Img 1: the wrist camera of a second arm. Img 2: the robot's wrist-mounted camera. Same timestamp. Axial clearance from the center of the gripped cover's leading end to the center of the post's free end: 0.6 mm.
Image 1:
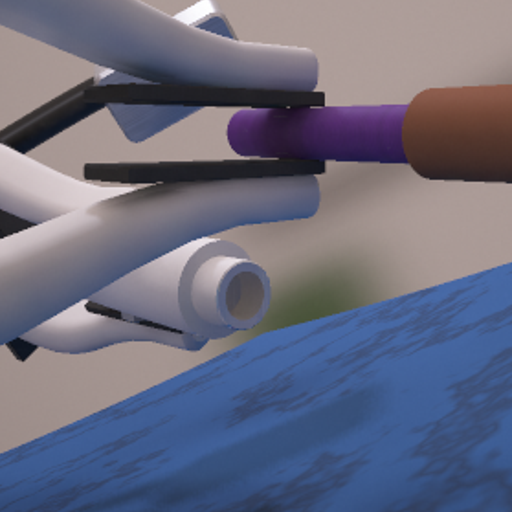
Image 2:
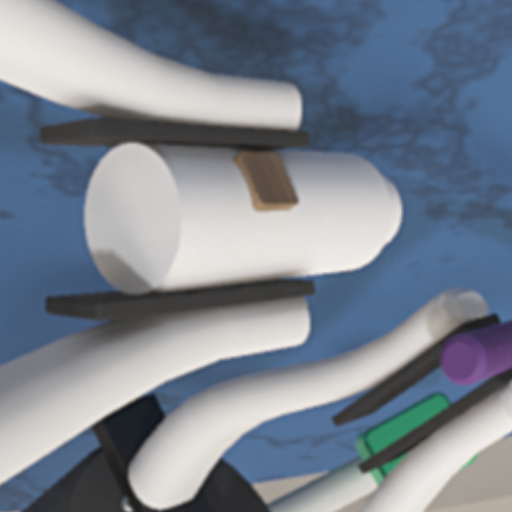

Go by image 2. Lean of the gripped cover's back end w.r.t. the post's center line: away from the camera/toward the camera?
away

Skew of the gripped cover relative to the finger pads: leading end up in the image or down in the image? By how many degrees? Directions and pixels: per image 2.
0°

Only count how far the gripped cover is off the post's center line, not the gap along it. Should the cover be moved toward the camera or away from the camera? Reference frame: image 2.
toward the camera

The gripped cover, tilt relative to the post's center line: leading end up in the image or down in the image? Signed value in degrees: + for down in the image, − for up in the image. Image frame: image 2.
-1

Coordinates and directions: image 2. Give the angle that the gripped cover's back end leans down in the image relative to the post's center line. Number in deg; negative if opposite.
1
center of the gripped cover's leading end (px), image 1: [245, 295]
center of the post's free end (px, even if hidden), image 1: [242, 132]
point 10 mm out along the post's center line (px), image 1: [214, 132]
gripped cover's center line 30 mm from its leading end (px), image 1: [158, 276]
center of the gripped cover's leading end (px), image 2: [369, 210]
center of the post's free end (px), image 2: [459, 361]
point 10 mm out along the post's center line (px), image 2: [433, 369]
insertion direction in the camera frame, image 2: [0.54, 0.08, 0.84]
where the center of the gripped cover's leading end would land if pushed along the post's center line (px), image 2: [371, 210]
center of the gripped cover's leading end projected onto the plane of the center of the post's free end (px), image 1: [247, 296]
